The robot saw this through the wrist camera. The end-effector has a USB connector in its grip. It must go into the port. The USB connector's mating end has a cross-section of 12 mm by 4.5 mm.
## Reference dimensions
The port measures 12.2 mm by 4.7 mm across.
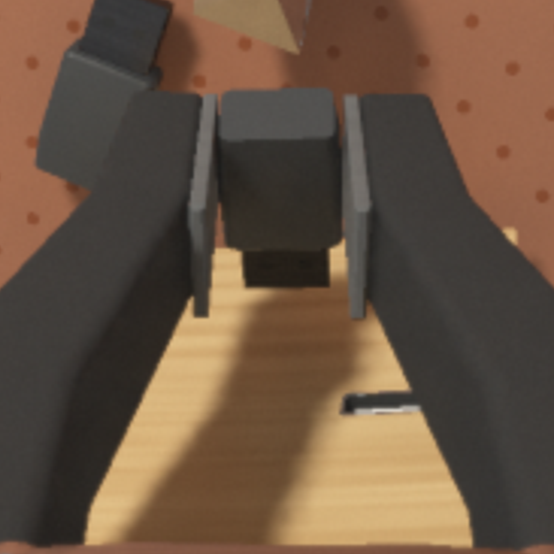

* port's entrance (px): (392,402)
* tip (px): (286,276)
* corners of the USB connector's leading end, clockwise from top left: (244,265), (329,263), (330,288), (243,290)
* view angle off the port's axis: 59°
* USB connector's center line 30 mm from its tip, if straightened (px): (257,75)
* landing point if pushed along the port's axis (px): (294,331)

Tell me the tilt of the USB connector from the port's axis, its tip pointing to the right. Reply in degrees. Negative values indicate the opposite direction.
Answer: -4

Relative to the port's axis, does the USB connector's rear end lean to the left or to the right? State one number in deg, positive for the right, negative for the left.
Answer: 4

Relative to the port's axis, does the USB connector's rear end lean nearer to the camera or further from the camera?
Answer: nearer

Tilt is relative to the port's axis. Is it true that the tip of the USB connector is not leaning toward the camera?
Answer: Yes

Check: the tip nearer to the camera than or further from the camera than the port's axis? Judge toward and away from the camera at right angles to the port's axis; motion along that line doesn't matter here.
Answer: further

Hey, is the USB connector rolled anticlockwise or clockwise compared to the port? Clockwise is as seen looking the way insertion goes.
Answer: anticlockwise

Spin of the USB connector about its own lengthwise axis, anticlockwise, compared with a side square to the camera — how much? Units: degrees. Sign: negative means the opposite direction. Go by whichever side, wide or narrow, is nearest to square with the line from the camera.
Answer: -3
